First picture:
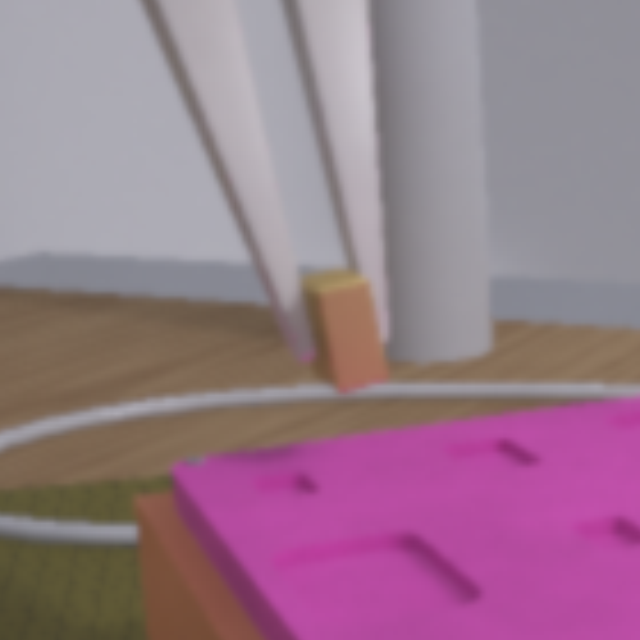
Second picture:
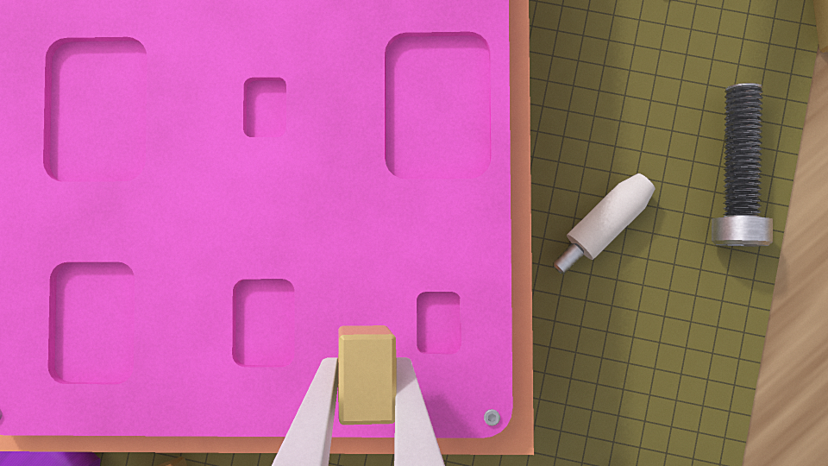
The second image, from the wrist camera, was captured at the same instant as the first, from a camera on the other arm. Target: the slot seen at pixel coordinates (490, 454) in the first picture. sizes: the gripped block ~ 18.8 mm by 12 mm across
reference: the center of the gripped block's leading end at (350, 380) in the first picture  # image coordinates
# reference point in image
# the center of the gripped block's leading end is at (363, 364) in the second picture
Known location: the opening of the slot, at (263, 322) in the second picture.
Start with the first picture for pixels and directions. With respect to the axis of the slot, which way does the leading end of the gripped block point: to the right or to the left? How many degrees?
8 deg right
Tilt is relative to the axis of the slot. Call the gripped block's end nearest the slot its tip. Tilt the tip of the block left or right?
Left
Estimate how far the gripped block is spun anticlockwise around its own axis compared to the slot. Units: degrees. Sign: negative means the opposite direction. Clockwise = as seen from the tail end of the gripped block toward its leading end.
0
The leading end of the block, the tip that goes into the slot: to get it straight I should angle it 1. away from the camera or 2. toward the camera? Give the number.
2
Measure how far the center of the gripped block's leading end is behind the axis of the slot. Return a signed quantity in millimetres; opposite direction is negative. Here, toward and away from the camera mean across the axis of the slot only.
-1.6
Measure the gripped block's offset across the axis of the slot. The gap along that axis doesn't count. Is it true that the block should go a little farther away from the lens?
Yes
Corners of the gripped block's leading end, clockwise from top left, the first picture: (317, 378), (360, 367), (385, 381), (340, 393)
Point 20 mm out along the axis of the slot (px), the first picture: (487, 366)
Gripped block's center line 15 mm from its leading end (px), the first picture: (337, 313)
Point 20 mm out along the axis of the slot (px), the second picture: (243, 328)
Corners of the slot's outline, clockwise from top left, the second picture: (232, 279), (294, 278), (294, 367), (232, 366)
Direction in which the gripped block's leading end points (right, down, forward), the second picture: [-0.10, 0.04, 0.99]
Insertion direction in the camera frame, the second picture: [0.04, 0.05, 1.00]
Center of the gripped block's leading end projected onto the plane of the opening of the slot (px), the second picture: (370, 355)
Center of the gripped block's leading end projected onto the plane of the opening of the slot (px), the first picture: (355, 462)
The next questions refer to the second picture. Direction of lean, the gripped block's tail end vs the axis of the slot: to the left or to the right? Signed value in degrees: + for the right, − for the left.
8
